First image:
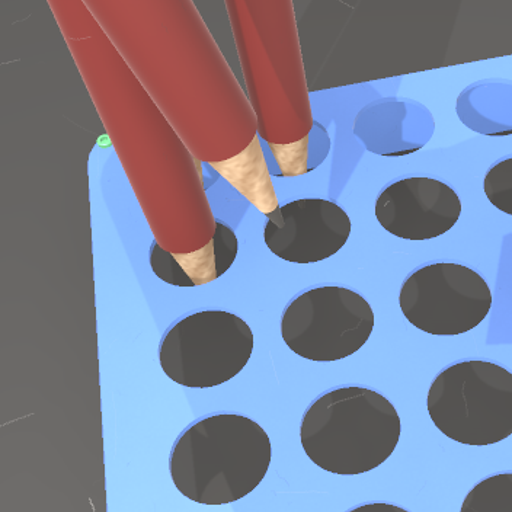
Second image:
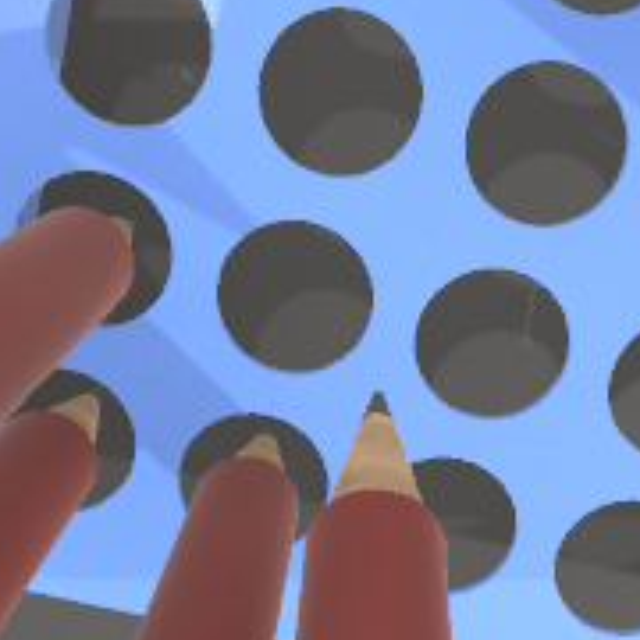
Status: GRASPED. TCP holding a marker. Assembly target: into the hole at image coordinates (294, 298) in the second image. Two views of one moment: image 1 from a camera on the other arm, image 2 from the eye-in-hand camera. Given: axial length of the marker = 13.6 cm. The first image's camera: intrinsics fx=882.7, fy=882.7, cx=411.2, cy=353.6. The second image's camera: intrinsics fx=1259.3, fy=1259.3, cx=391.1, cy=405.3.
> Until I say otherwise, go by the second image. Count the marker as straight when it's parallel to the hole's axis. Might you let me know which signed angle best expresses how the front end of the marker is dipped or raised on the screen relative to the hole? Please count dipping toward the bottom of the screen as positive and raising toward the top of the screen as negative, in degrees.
-11.9°
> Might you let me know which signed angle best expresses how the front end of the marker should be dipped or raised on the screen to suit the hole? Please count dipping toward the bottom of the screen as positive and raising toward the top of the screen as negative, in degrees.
+11.9°
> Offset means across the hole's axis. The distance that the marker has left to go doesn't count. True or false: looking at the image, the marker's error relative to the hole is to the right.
True
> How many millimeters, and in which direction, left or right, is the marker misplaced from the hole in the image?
12.5 mm, right
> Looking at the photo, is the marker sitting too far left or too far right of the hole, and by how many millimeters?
Too far right, 12.5 mm
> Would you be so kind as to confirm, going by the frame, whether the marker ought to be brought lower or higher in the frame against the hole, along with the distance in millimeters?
Higher, 9.0 mm
